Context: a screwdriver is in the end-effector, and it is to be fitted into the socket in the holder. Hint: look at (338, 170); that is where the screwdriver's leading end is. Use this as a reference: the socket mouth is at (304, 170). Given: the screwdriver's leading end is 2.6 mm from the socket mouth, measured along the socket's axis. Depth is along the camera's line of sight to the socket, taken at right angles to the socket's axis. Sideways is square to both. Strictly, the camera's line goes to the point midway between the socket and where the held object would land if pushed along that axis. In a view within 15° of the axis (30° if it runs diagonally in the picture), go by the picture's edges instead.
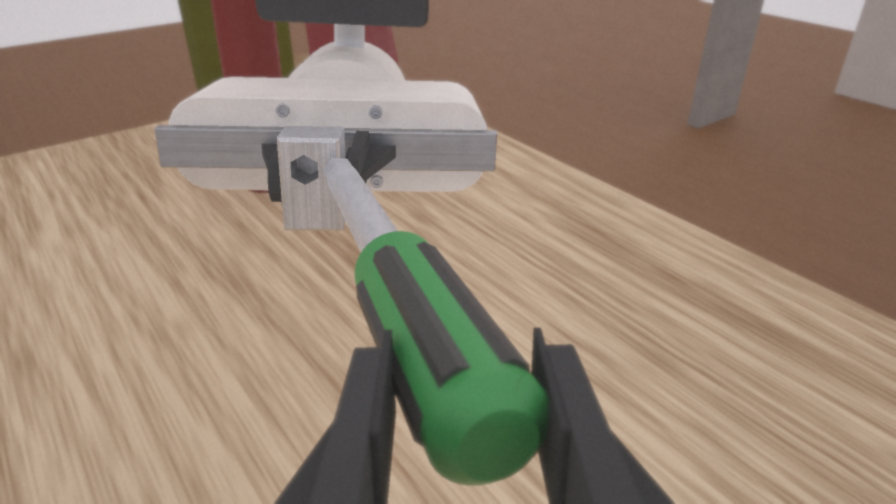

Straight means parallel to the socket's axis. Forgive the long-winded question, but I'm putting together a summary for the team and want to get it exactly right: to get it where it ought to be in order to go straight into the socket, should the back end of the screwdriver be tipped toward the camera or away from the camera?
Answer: Away
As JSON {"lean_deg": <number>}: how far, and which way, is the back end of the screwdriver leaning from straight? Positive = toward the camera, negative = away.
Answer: {"lean_deg": 8}
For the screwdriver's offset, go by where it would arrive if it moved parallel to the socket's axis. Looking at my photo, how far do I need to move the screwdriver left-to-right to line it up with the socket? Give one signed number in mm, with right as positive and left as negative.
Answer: -9 mm
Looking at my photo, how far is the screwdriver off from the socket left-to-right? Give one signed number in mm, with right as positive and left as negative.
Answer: +9 mm
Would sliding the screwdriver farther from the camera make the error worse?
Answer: No
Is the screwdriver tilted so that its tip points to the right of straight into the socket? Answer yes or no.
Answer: no
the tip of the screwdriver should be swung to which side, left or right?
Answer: right
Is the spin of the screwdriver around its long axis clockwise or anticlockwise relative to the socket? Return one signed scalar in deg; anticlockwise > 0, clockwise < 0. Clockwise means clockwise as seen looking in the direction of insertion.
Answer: 23
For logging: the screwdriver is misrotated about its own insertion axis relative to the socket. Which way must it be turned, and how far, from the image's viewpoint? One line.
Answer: clockwise 23 degrees
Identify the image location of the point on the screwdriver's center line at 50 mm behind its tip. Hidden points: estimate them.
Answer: (370, 225)
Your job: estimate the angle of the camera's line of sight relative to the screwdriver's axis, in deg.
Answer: 16°
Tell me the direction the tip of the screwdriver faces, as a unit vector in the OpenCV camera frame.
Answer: [-0.29, -0.36, 0.89]
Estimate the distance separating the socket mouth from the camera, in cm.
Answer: 19.6 cm
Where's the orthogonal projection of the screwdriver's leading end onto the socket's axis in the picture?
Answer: (303, 172)
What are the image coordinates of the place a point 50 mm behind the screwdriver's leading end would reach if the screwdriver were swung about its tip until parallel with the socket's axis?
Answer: (315, 236)
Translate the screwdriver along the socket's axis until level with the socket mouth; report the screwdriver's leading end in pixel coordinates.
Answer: (339, 168)
